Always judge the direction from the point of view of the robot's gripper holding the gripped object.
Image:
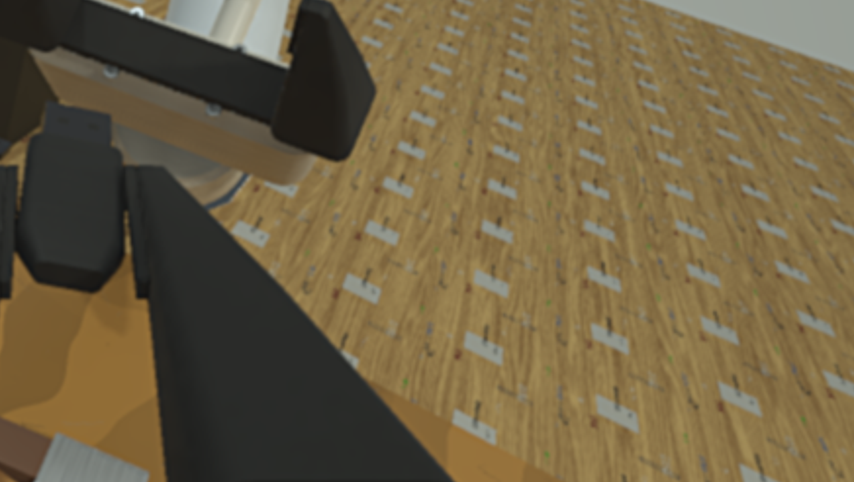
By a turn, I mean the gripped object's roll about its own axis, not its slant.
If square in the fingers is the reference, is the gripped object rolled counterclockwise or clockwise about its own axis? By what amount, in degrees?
12° clockwise
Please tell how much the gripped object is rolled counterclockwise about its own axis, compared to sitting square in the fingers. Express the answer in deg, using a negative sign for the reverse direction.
-12
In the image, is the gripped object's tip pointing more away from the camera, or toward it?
Away
